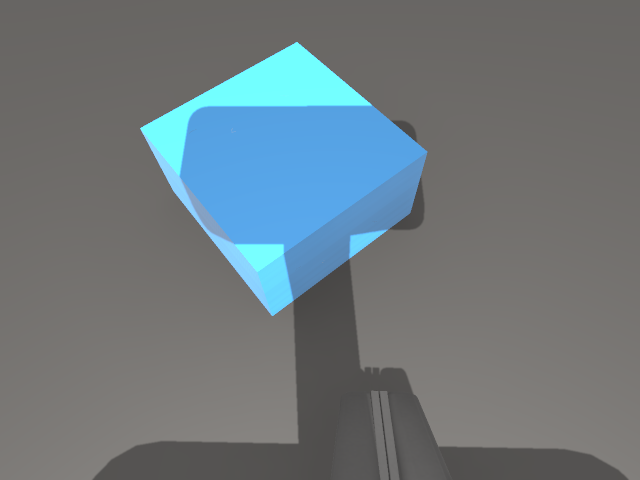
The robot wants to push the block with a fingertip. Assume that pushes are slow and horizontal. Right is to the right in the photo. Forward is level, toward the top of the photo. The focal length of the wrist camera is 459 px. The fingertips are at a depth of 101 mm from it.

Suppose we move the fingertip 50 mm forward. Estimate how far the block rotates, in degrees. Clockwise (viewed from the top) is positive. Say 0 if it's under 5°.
-14
